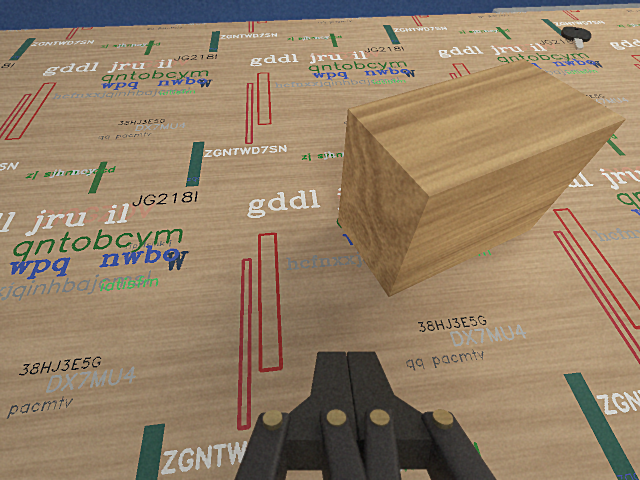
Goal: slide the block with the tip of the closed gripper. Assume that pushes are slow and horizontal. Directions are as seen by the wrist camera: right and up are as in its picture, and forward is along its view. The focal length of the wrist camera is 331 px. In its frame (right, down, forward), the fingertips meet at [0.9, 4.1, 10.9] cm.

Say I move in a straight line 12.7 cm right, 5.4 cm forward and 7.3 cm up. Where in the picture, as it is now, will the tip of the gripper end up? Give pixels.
[595, 174]

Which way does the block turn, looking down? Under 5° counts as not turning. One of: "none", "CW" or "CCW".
none

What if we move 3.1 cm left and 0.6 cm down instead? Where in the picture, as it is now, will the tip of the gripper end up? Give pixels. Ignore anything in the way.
[251, 383]

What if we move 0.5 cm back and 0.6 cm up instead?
[347, 352]
